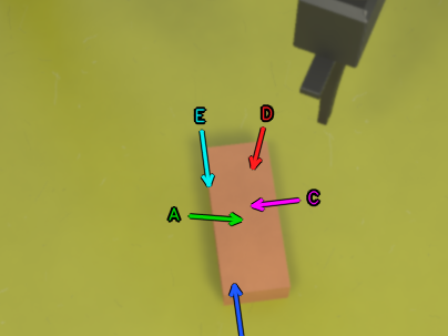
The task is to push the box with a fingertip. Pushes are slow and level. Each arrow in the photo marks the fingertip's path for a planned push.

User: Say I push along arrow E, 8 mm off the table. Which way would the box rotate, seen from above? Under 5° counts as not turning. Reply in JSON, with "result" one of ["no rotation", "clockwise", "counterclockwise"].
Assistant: {"result": "counterclockwise"}
